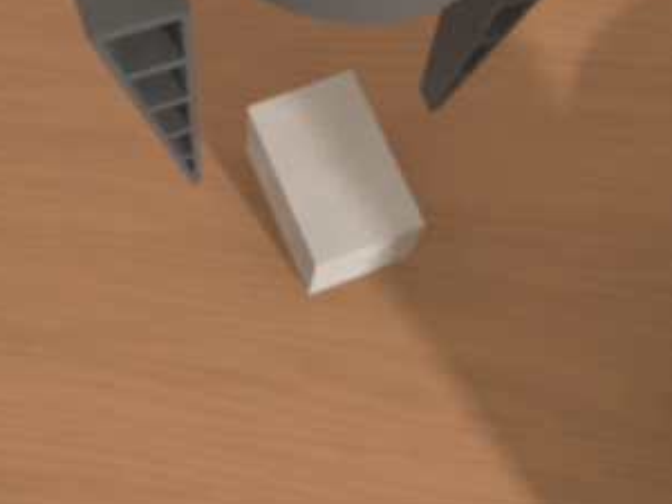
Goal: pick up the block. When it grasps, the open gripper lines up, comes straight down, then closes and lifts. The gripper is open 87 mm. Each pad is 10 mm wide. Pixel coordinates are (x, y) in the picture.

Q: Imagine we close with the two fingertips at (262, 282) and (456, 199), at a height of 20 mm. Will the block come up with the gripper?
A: Yes.
